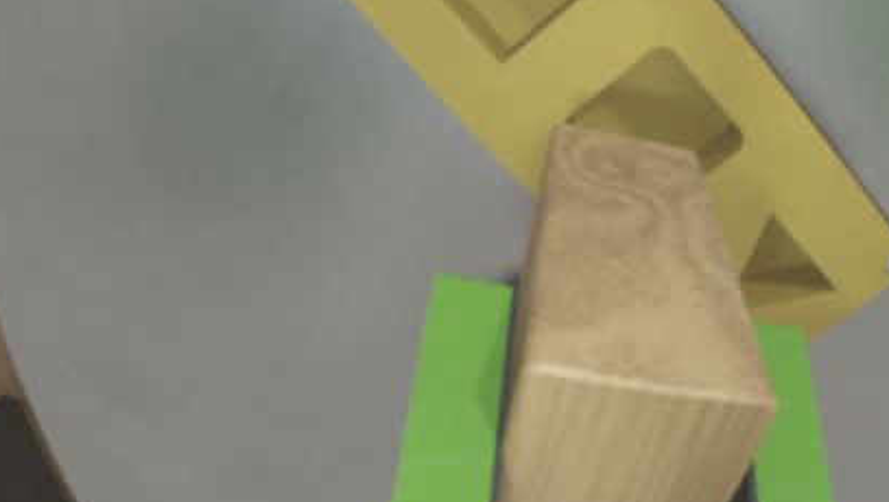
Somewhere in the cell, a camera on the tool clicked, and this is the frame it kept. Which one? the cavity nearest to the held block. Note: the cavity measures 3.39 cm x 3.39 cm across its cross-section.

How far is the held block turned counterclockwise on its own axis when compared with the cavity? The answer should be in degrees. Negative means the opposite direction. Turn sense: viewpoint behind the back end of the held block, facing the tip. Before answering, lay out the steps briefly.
Across its tip, its midline runs from (542, 186) to (675, 213)
Matched to the cavity, that would run from (564, 152) to (653, 244)
So it's rolled about 36° counterclockwise
Answer: +36
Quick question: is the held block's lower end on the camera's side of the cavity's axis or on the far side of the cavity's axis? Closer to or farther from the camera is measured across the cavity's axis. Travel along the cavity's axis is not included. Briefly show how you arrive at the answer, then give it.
Tip at (610, 200), cavity at (653, 135)
Gap along the axis ≈ 29.9 mm
Pushed straight in, it lands at (609, 146)
Its miss has a component of 7.7 px away from the camera
Scale that way ≈ 3.84 px/mm
Offset = 7.7 / 3.84 = 2.0 mm
Answer: Far side
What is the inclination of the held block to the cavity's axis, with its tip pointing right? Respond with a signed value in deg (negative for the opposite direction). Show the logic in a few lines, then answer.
Tip at (610, 200)
50 mm back along its center line: (618, 354)
If it were straight, that would be at (611, 350)
The difference has a component of 5.8 px right
At about 6.95 px/mm, that's 5.8 / 6.95 = 0.8 mm
Its back end leans asin(0.8 / 50) = 1° that way, so its tip points left
Answer: -1
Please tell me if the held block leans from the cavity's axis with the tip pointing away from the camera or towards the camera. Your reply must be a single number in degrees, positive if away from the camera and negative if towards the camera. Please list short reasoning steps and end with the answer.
If it were straight, the held block would be seen about 26° from end-on
It's seen about 27° from end-on
Its back end leans 27 - 26 = 1° away from the camera, so its tip points towards the camera
Answer: -1
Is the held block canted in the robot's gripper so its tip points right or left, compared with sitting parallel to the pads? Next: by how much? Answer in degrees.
Right, 3°
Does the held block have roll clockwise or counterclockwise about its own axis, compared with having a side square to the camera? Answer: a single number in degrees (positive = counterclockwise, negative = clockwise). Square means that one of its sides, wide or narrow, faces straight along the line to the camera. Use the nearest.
-16
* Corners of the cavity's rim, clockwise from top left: (554, 127), (664, 38), (750, 141), (644, 222)
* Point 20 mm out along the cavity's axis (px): (659, 167)
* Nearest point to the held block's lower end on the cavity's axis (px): (662, 186)
